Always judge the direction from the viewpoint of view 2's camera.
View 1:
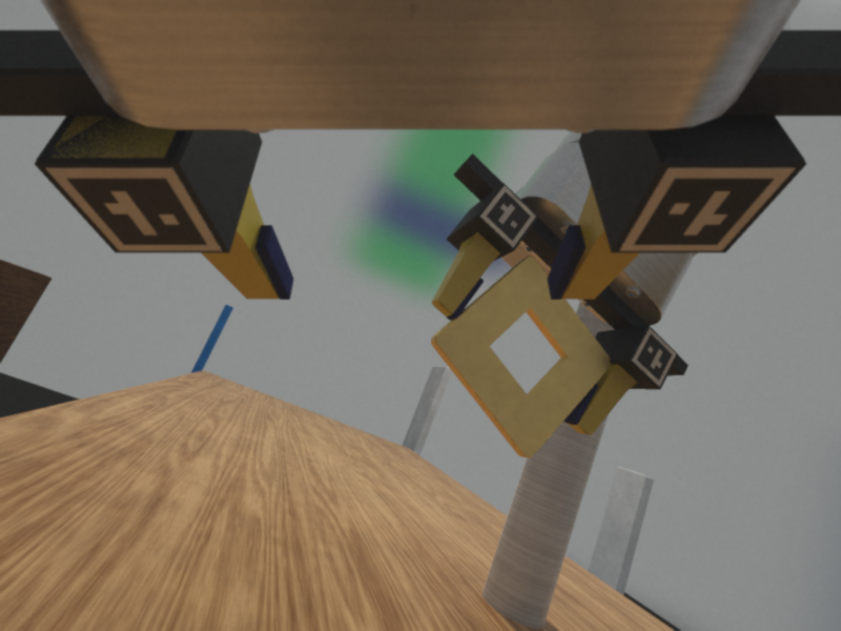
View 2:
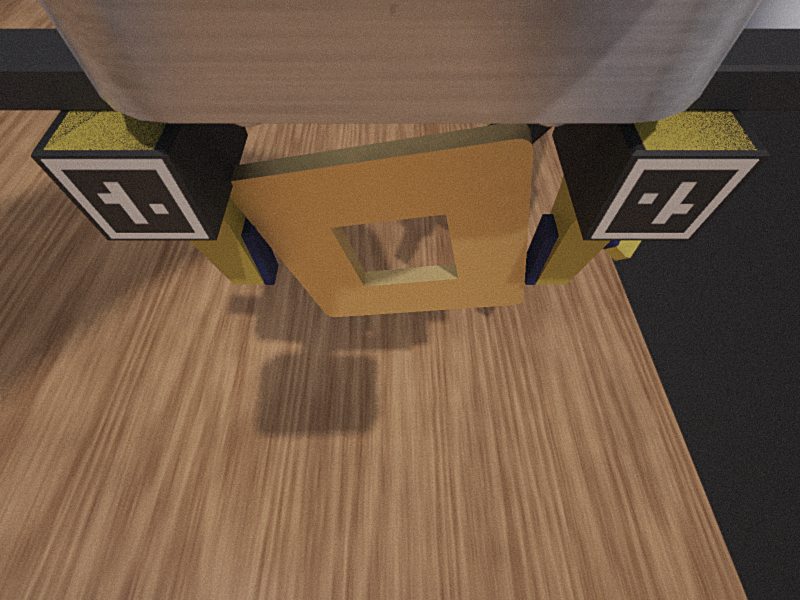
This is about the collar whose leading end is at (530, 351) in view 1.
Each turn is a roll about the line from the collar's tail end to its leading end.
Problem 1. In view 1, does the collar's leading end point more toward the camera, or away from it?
Toward
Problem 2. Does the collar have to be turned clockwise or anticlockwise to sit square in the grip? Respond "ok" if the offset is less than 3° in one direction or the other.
Clockwise
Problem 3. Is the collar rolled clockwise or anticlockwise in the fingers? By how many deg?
13° anticlockwise
